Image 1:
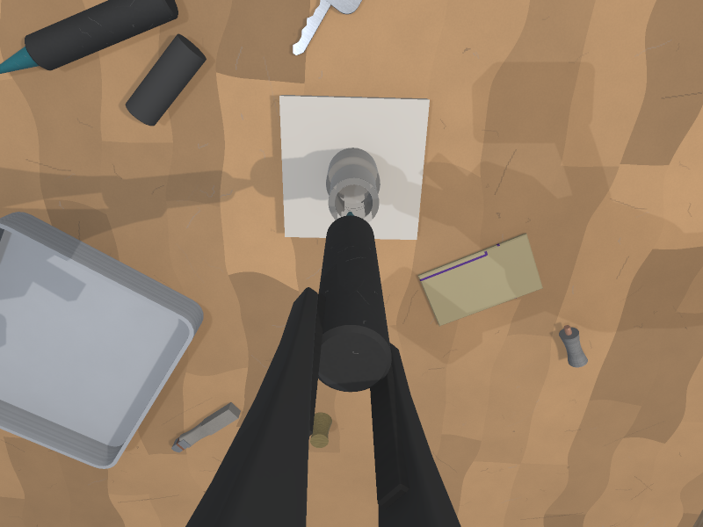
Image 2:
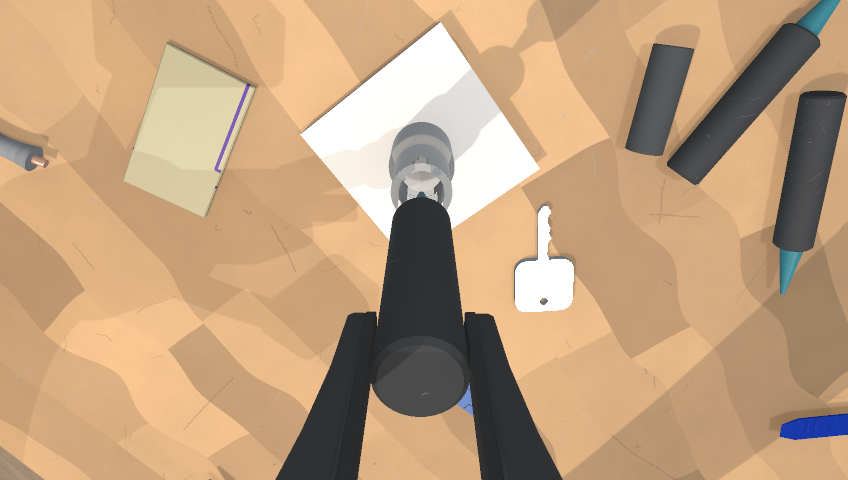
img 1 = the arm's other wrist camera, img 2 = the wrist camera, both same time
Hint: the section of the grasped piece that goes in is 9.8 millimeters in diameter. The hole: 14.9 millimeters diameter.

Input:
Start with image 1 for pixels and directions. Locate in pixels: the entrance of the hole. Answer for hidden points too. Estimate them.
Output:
(353, 203)
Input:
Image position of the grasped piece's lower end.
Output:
(350, 214)
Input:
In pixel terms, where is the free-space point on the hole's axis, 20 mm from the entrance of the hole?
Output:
(354, 219)
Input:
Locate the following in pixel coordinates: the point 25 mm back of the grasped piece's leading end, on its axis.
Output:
(350, 237)
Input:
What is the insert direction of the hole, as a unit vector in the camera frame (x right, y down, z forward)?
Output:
[0.00, -0.41, 0.91]
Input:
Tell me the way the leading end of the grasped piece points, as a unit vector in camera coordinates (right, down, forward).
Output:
[0.00, -0.41, 0.91]
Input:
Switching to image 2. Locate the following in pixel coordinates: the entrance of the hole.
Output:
(421, 193)
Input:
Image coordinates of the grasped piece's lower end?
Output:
(421, 194)
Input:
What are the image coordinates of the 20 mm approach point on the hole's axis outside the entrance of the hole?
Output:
(421, 215)
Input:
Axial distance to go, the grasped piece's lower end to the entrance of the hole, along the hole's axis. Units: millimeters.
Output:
8.0 mm
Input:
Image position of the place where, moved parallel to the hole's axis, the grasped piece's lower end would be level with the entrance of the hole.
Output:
(421, 186)
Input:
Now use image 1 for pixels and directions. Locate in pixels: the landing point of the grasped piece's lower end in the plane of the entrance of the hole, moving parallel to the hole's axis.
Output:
(350, 207)
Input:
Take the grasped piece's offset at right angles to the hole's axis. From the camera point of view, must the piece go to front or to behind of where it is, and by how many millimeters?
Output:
To front, 1.8 mm
